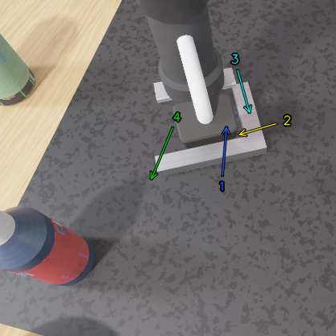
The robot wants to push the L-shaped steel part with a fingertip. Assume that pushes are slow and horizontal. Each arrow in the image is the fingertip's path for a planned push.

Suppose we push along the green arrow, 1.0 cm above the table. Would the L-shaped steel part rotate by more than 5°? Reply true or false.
true
